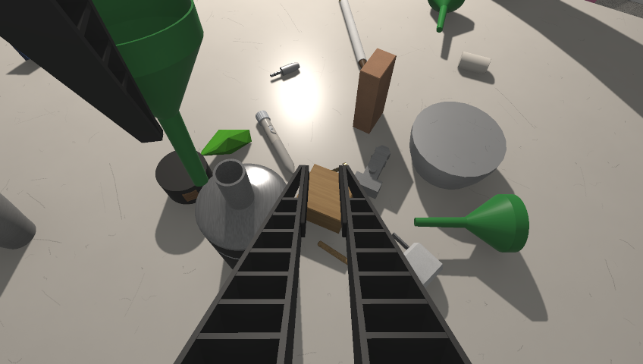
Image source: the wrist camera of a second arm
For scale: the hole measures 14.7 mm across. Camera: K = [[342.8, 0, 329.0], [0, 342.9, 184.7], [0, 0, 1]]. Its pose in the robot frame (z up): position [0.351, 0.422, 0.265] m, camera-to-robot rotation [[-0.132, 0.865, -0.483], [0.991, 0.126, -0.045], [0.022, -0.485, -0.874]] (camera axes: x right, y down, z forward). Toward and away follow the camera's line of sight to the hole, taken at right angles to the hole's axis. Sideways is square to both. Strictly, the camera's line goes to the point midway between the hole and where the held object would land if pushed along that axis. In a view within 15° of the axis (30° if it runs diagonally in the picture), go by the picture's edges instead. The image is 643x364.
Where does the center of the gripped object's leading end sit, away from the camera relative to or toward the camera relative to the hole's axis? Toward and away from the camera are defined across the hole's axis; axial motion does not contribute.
toward
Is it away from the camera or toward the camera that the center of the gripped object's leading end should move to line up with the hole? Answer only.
away
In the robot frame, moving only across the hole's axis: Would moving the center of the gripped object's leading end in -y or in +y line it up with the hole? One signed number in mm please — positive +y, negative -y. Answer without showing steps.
+7
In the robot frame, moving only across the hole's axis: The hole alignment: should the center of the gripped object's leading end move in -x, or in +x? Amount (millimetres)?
14 mm -x
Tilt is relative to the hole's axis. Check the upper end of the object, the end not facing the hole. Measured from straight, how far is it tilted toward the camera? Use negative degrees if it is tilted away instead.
-13°
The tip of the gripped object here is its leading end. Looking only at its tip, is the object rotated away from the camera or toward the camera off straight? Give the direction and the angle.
Toward the camera, 13°
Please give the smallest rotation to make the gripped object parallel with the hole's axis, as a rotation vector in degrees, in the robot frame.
[-6, 12, 0]
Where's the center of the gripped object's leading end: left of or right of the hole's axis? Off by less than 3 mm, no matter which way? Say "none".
left
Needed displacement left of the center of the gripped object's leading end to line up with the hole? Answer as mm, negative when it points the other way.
-14
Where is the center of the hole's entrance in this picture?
[229, 172]
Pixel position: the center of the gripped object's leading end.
[201, 181]
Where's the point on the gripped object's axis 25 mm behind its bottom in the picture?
[182, 142]
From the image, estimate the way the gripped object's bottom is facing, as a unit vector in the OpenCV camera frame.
[0.05, 0.66, 0.75]
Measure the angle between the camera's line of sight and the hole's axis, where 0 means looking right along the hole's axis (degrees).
34
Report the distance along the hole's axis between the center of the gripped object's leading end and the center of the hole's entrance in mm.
12 mm
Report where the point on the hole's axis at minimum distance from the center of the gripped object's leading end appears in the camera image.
[223, 159]
